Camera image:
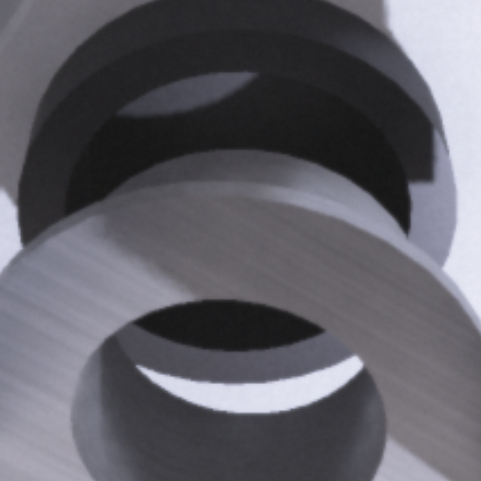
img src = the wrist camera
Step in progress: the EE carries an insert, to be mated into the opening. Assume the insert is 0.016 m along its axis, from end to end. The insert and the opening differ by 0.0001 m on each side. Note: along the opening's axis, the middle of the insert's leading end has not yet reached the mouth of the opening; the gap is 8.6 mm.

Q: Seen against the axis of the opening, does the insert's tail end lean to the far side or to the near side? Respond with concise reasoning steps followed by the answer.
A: If it were straight, the insert would be seen about 41° from end-on
It's seen about 38° from end-on
Its tail end leans 41 - 38 = 3° to the near side, so its leading end points to the far side
Final answer: near side

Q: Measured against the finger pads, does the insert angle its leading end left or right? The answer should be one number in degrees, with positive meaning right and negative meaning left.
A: 5

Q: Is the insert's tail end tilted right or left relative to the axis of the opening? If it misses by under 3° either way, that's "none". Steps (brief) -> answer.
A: Leading end at (245, 304)
10 mm back along its center line: (235, 378)
If it were straight, that would be at (244, 382)
The difference has a component of 9.9 px left
At about 11.73 px/mm, that's 9.9 / 11.73 = 0.8 mm
Its tail end leans asin(0.8 / 10) = 5° that way, so its leading end points right
Final answer: left

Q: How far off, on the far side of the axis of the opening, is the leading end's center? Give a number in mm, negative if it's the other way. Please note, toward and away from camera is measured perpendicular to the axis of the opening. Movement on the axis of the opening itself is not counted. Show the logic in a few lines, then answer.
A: Leading end at (245, 304), opening at (239, 220)
Gap along the axis ≈ 8.6 mm
Pushed straight in, it lands at (245, 245)
Its miss has a component of 24.8 px to the far side
Scale that way ≈ 8.25 px/mm
Offset = 24.8 / 8.25 = 3.0 mm
Final answer: 3.0

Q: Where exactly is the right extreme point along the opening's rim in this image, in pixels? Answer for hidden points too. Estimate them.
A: (411, 219)

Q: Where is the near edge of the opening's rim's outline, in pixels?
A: (239, 72)

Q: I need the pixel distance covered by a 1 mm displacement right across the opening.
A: 10.4

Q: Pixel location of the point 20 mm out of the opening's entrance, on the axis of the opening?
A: (237, 367)

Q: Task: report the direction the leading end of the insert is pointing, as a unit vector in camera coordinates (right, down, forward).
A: [0.04, -0.42, 0.91]

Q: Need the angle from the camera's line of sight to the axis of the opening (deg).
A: 37
